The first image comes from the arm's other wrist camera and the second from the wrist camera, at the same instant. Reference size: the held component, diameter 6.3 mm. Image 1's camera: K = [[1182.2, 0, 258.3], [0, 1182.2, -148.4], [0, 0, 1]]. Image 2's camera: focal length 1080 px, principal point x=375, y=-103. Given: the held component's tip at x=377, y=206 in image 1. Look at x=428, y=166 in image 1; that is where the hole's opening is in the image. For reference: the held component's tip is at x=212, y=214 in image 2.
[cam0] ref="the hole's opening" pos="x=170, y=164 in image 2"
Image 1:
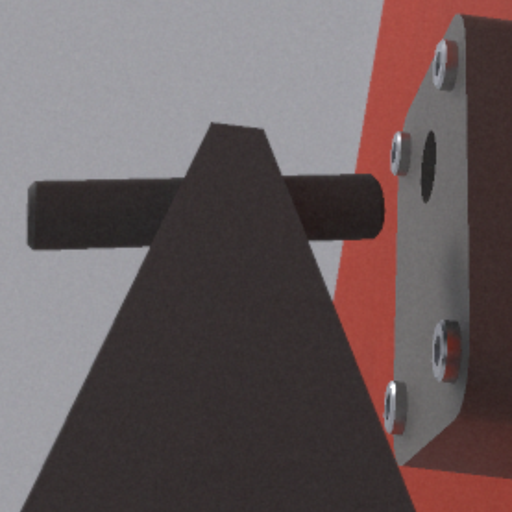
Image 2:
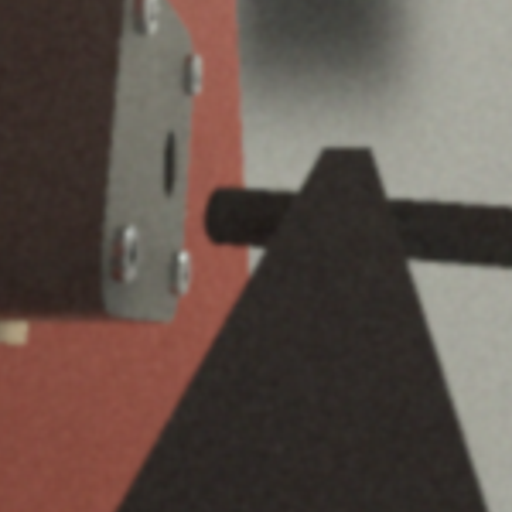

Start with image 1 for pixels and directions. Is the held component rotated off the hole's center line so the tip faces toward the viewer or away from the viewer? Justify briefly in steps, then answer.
If it were straight, the held component would be seen about 81° from end-on
It's seen about 72° from end-on
Its back end leans 81 - 72 = 9° toward the viewer, so its tip points away from the viewer
Answer: Away

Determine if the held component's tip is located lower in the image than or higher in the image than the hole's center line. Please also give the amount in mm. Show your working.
Tip at x=377, y=206, hole at x=428, y=166
Gap along the axis ≈ 6.5 mm
Pushed straight in, it lands at x=441, y=214
Its miss has a component of 45.3 px toward the bottom of the picture
Scale that way ≈ 9.99 px/mm
Offset = 45.3 / 9.99 = 4.5 mm
Answer: 4.5 mm lower

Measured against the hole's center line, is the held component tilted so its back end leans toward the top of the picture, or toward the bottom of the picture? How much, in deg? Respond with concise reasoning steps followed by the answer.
Tip at x=377, y=206
30 mm back along its center line: x=72, y=214
If it were straight, that would be at x=76, y=168
The difference has a component of 44.4 px toward the bottom of the picture
At about 10.83 px/mm, that's 44.4 / 10.83 = 4.1 mm
Its back end leans asin(4.1 / 30) = 8° that way, so its tip points toward the top of the picture
Answer: 8° down

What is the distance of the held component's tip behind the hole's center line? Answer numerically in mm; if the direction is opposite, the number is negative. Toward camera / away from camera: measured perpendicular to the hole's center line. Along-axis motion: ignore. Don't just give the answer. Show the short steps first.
Image 1: tip at x=377, y=206, hole at x=428, y=166
Image 2: tip at x=212, y=214, hole at x=170, y=164
Let g be the gap along the axis, d the offset away from image 1's camera, and s the offset downward in image 1
s ≈ 4.5 mm
In image 1 it looks 4.7 mm out along the axis: 0.98 g + 0.19 d = 4.7
In image 2 it looks 5.4 mm across the axis (down is positive): -0.86 d - 0.51 s = 5.4
Solving: g = 6.5 mm, d = -8.9 mm
Answer: -8.9
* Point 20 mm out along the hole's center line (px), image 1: x=244, y=143
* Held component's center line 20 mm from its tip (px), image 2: x=391, y=228
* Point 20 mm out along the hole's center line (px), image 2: x=339, y=163
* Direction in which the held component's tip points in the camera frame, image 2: [-0.98, -0.01, 0.22]
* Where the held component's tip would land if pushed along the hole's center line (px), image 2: x=152, y=214
